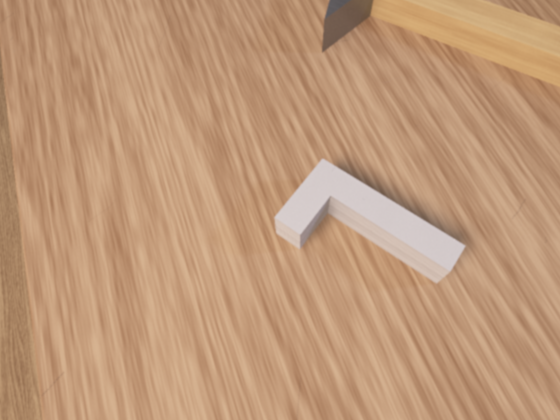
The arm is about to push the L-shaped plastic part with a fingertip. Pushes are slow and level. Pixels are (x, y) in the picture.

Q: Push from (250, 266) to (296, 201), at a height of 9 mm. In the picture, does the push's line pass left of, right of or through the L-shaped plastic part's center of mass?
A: Left of it

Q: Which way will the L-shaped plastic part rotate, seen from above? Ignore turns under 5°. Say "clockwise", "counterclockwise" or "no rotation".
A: clockwise
